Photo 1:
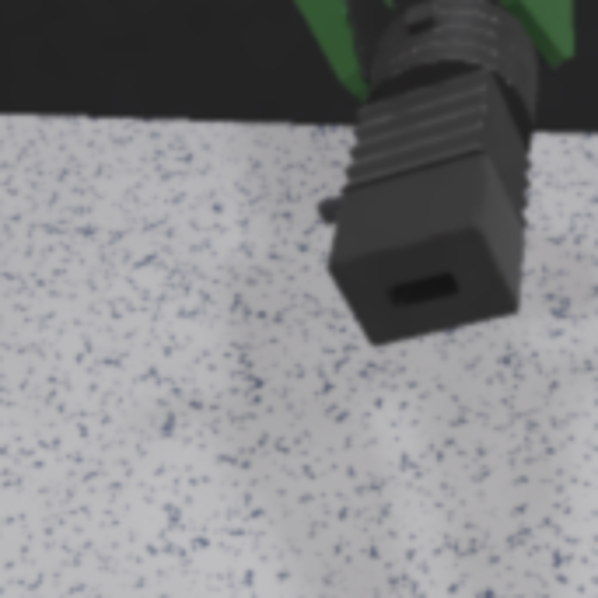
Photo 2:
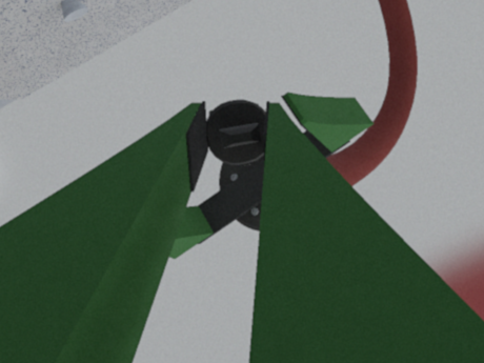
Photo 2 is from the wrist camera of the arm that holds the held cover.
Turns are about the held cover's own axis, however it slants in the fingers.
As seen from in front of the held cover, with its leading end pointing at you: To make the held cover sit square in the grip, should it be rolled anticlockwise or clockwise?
anticlockwise
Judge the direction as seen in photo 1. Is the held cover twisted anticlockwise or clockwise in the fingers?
clockwise
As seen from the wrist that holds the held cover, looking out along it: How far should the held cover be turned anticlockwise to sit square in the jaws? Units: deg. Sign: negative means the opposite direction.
-9
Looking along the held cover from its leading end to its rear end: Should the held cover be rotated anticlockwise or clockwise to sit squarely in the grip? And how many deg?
9° anticlockwise
